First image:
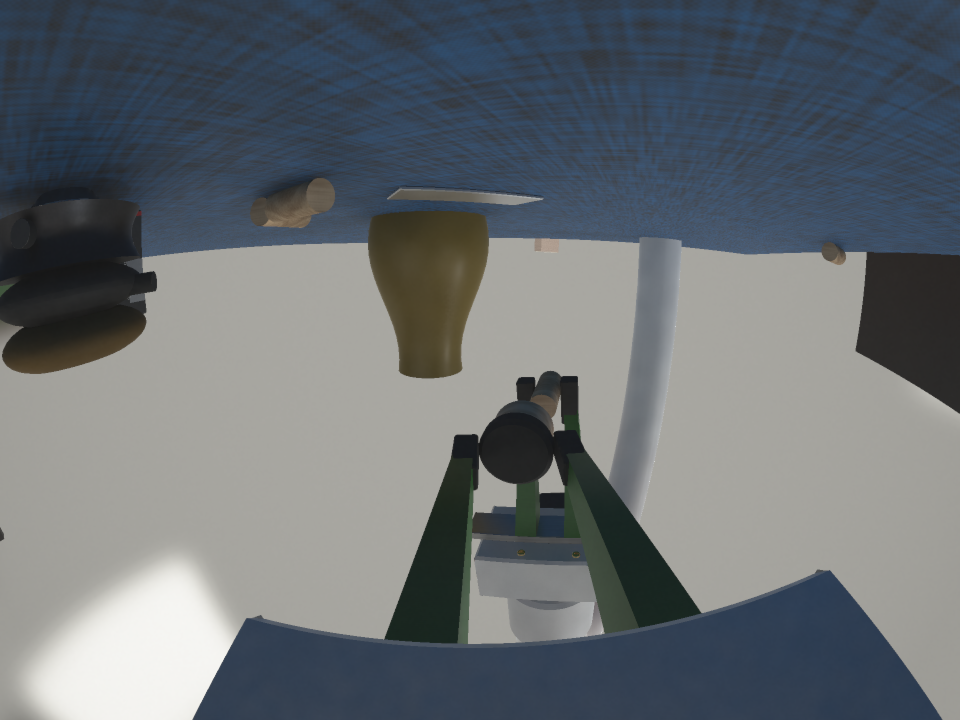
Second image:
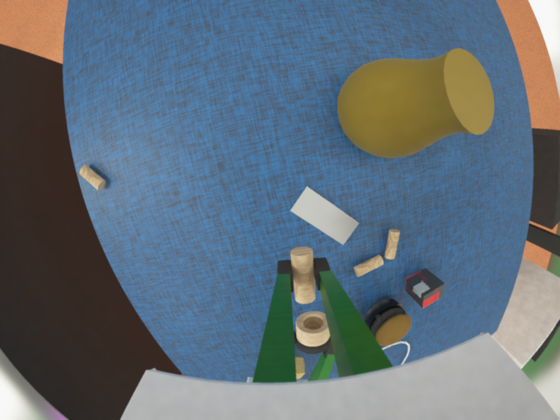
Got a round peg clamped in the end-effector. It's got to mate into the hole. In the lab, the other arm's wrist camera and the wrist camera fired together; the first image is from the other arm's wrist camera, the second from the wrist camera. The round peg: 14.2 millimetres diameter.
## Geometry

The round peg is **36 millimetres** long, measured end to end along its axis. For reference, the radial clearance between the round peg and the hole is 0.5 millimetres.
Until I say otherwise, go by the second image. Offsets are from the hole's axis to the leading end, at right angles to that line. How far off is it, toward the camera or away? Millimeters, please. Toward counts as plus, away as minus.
+1.4 mm
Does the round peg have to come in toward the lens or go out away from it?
out
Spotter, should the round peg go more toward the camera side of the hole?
No
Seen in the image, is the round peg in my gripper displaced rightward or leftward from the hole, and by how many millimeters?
Leftward, 5.5 mm
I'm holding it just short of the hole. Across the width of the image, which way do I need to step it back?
To the right.
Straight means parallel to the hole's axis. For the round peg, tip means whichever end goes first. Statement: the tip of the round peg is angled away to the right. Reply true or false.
true
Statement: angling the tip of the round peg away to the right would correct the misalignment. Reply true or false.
false
